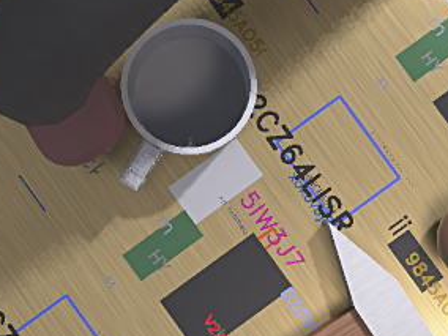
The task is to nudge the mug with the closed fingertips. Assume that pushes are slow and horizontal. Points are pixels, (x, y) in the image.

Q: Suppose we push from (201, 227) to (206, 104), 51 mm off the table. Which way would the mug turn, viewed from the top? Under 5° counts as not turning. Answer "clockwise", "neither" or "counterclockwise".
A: counterclockwise
